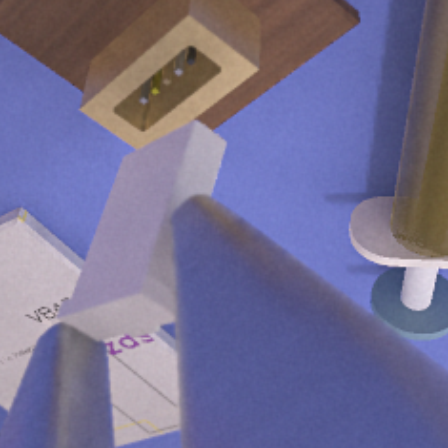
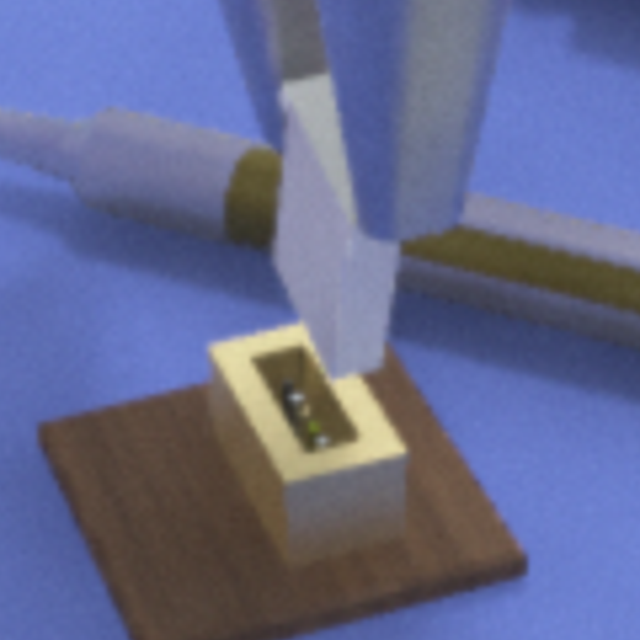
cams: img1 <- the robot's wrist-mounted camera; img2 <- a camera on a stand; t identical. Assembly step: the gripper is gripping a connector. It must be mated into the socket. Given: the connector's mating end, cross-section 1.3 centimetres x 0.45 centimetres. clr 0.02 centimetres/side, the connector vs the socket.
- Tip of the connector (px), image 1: (173, 148)
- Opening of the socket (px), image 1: (165, 90)
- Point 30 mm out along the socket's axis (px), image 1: (135, 307)
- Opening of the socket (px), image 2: (305, 397)
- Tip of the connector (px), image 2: (326, 314)
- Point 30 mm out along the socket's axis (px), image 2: (298, 87)
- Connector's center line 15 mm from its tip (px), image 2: (341, 193)
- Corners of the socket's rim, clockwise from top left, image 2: (248, 356), (304, 343), (363, 439), (305, 454)
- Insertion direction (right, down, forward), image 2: [0.05, 0.78, 0.63]
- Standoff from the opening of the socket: 8 mm
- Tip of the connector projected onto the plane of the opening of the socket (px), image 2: (327, 391)
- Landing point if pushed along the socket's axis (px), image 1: (179, 100)

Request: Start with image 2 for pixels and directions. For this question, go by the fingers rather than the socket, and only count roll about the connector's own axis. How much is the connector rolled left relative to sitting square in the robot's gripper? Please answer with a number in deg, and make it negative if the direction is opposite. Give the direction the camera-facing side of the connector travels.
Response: 0

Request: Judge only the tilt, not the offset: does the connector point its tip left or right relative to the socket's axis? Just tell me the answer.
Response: Left

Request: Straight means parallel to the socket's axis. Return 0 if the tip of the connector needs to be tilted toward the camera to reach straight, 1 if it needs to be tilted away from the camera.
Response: 0

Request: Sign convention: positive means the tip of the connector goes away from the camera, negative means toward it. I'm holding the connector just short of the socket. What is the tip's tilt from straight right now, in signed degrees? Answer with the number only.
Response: 15

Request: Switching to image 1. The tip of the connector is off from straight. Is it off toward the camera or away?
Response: toward

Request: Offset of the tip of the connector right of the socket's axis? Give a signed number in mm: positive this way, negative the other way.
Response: +2

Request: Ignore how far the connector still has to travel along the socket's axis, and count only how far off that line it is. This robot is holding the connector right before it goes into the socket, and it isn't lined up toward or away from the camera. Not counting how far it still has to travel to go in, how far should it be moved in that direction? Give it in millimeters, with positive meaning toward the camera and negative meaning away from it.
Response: +1 mm
